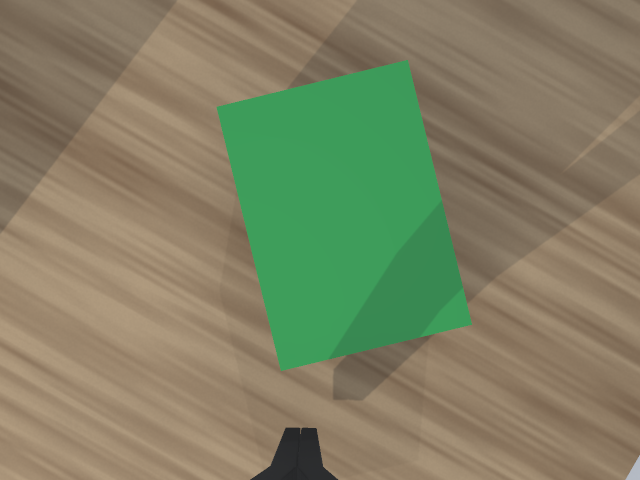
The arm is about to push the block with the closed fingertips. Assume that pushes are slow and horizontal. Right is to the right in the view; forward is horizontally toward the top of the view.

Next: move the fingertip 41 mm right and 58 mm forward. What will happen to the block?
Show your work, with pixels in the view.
The push goes from [300, 443] to [437, 251].
In the view, it goes mostly up.
The center of mass is at [340, 219].
The push's line passes right of the center of mass.
Pushing up, right of the center of mass, turns it counterclockwise.
Answer: It slides, and turns counterclockwise by about 30° (seen from above).
